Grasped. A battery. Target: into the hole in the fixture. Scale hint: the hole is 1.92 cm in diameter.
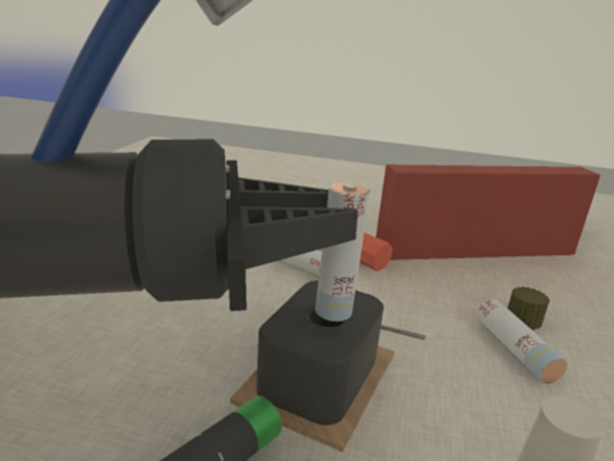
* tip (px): [333, 311]
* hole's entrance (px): [327, 314]
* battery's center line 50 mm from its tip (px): [345, 218]
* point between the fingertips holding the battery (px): [350, 214]
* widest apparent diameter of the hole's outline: 36 px
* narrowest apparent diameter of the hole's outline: 20 px
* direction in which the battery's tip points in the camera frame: [-0.08, 0.91, 0.41]
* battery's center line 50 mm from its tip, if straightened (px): [343, 218]
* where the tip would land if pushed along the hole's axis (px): [331, 328]

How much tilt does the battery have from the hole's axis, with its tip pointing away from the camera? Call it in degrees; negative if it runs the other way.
-0.3

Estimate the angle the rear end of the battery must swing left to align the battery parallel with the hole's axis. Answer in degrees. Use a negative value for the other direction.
1.1

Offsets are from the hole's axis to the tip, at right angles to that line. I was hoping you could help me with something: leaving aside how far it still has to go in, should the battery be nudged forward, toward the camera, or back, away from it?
back
